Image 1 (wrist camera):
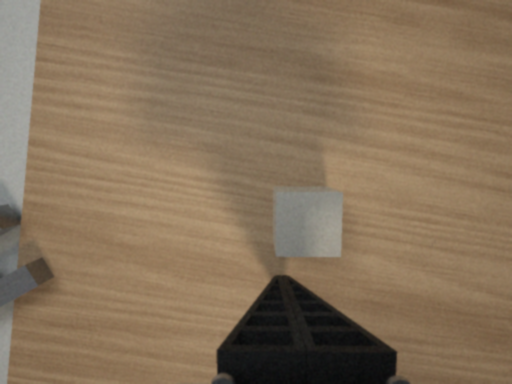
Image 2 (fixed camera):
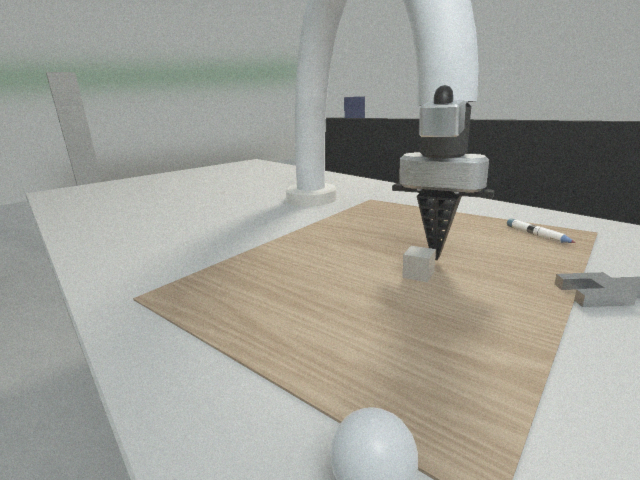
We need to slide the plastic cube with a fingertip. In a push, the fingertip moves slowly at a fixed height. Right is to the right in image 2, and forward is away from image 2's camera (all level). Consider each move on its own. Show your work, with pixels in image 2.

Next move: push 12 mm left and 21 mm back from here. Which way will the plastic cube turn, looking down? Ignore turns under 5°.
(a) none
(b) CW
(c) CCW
Center of mass: (419, 263)
Path: (435, 258) to (429, 267)
Looking along the push, its line passes 9 mm left of the center of mass.
Pushing on the left turns it clockwise.
Answer: b

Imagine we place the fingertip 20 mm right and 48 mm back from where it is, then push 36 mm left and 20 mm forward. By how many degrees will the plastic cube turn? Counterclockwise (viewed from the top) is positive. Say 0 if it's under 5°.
Center of mass: (419, 263)
Path: (472, 278) to (427, 270)
The line of the push goes through the center of mass.
That leaves almost no lever to turn it.
Answer: 0

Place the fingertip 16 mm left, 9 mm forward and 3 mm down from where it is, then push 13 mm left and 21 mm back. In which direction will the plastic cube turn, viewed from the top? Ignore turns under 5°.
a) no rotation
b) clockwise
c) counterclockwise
Center of mass: (419, 263)
Path: (418, 257) to (409, 266)
Looking along the push, its line passes 11 mm right of the center of mass.
Pushing on the right turns it counterclockwise.
Answer: c

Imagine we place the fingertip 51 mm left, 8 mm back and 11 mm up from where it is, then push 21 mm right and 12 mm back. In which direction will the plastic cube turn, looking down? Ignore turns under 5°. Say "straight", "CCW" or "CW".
Center of mass: (419, 263)
Path: (388, 252) to (412, 256)
Looking along the push, its line passes 1 mm left of the center of mass.
That leaves almost no lever to turn it.
Answer: straight
